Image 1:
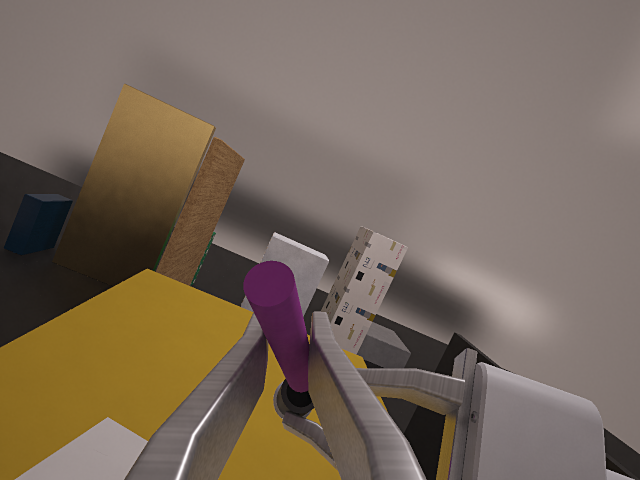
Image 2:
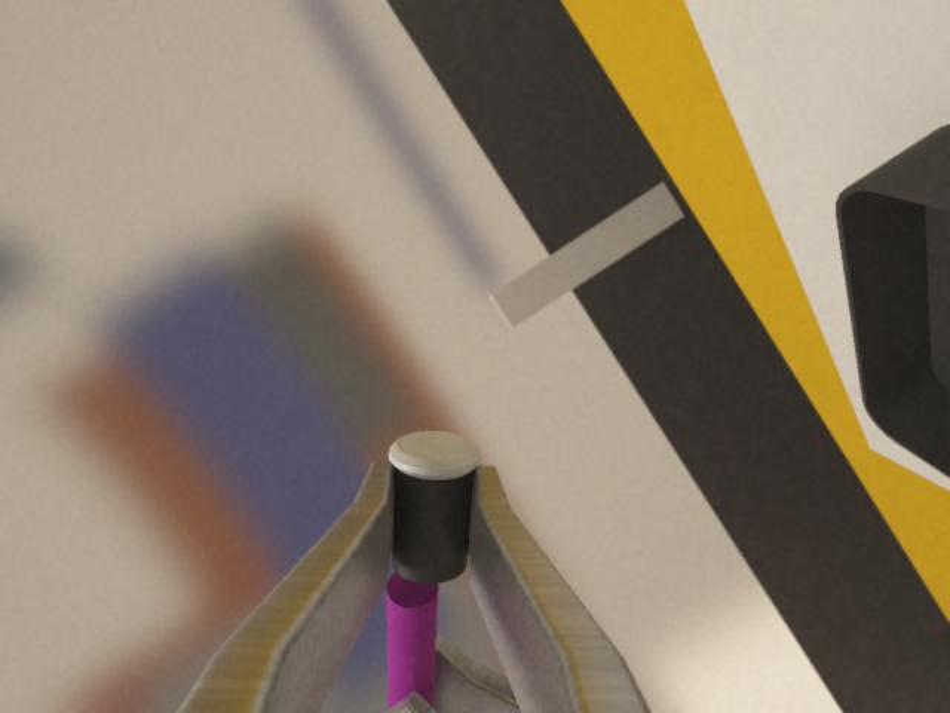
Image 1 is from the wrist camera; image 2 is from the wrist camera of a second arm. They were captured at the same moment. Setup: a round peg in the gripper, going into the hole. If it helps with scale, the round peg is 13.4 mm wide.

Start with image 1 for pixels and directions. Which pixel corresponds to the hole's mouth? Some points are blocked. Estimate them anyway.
(301, 391)
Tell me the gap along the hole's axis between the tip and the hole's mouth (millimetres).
9.3 mm
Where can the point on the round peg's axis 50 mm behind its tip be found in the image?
(288, 338)
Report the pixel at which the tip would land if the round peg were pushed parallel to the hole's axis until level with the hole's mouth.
(298, 380)
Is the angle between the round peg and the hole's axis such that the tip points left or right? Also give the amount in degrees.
Right, 13.4 degrees
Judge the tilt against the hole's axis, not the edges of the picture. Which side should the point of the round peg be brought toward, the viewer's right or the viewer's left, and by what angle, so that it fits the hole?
The viewer's left, 13.4°
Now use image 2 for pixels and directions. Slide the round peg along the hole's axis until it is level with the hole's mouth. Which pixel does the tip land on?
(414, 553)
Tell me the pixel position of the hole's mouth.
(429, 560)
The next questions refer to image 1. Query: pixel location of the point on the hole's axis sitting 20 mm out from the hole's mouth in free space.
(307, 384)
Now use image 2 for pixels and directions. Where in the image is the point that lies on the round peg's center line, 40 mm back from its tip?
(410, 683)
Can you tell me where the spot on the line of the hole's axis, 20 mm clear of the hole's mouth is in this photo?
(426, 629)
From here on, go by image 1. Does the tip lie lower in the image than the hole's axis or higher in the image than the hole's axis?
Higher
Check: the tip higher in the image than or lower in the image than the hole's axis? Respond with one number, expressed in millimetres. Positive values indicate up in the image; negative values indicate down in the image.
4.8
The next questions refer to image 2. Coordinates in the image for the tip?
(412, 586)
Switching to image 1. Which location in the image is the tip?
(301, 376)
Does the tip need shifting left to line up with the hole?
No
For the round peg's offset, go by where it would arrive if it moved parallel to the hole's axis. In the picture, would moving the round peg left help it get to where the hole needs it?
No
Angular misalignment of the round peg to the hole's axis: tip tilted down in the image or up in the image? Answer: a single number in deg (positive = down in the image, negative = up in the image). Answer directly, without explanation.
4.2
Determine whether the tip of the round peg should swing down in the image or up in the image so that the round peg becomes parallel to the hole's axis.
Up
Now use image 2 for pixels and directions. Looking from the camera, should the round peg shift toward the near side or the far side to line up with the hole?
Near side
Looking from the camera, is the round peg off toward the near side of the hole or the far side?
Far side
